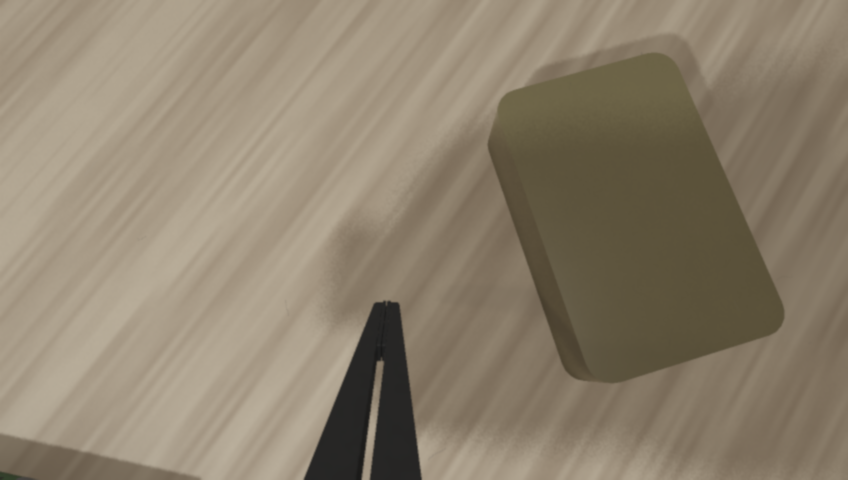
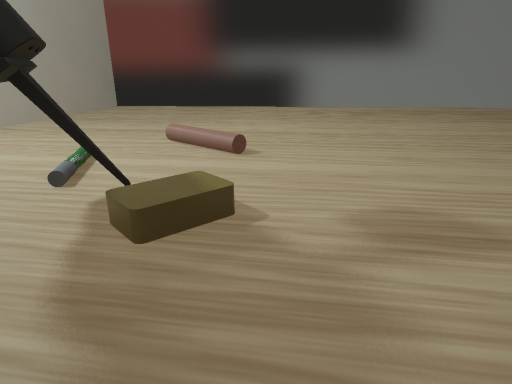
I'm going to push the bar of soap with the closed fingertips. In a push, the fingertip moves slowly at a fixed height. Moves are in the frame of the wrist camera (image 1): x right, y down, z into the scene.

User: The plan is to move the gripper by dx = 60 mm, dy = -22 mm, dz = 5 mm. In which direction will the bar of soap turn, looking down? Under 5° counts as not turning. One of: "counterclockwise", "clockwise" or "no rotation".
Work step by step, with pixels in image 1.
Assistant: The push goes from (387, 307) to (599, 226).
In image 1, it goes mostly right.
The center of mass is at (619, 218).
The push's line passes through the center of mass.
Pushing right, through the center of mass, slides it with almost no turn.
Answer: no rotation
